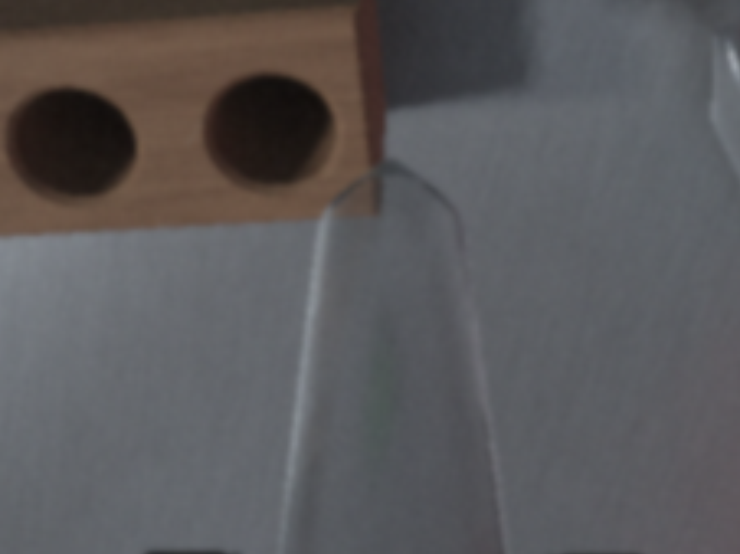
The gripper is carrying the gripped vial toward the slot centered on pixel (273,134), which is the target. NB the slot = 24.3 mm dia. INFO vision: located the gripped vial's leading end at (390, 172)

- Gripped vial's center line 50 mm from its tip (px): (392, 386)
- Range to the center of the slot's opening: 18.4 cm
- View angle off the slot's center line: 30.8°
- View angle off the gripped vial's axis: 30.0°
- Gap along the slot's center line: 16.8 mm
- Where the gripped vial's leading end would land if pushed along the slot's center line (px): (392, 124)
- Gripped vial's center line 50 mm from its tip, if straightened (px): (383, 398)
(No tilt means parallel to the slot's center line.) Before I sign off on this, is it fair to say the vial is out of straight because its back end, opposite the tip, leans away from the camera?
No
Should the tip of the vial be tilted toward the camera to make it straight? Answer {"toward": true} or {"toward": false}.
{"toward": true}
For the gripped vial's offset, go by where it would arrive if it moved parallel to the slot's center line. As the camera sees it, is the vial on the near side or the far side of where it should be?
the near side
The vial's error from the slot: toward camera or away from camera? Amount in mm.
Toward camera, 6.2 mm.
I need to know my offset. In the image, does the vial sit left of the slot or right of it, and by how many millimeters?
Right of it, 22.1 mm
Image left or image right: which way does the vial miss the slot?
Image right
